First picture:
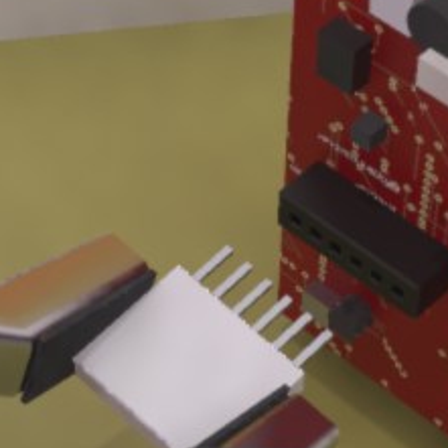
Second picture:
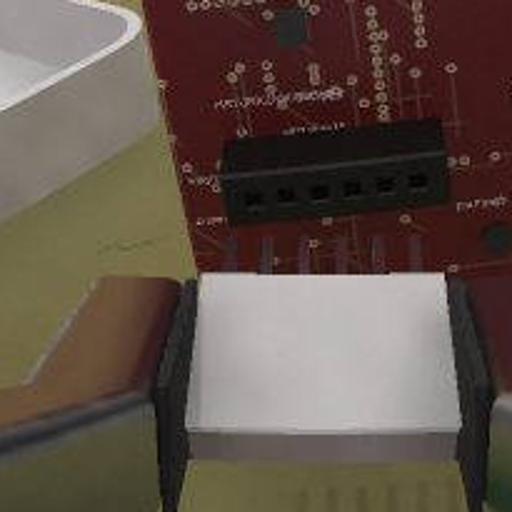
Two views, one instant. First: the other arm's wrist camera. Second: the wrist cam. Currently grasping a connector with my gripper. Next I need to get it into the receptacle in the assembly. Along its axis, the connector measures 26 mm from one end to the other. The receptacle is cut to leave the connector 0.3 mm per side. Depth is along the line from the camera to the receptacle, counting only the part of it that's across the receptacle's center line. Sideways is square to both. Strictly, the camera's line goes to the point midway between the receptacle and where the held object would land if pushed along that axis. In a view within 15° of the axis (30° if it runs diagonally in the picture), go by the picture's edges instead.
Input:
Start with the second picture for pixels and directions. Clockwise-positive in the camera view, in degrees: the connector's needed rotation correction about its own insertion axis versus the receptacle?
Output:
-7.3°

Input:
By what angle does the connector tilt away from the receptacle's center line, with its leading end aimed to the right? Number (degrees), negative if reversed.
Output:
0.2

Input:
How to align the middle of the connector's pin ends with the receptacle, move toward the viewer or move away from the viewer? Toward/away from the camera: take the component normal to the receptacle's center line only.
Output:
away

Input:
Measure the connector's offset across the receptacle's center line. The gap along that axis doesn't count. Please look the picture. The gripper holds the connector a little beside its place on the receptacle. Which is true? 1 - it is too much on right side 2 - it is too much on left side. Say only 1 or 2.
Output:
2

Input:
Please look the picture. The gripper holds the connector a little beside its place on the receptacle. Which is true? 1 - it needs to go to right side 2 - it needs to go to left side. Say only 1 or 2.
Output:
1

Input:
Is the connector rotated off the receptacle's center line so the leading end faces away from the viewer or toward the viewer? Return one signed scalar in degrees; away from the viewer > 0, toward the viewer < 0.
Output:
-8.0

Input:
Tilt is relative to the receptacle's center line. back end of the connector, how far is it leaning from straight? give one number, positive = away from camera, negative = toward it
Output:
+8.0°
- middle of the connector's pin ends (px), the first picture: (279, 291)
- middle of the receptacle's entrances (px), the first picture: (344, 255)
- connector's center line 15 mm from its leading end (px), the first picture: (197, 366)
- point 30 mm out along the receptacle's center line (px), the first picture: (185, 387)
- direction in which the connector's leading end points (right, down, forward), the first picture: [0.71, -0.61, 0.35]
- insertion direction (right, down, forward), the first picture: [0.70, -0.54, 0.47]
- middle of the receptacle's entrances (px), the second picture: (335, 192)
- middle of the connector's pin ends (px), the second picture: (322, 239)
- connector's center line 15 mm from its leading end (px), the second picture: (322, 351)
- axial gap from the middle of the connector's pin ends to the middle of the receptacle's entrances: 11.5 mm
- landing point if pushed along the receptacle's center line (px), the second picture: (322, 178)
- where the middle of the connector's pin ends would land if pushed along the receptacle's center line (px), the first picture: (338, 241)

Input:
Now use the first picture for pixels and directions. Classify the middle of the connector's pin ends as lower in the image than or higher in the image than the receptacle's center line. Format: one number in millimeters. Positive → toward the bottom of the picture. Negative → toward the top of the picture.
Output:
-1.9
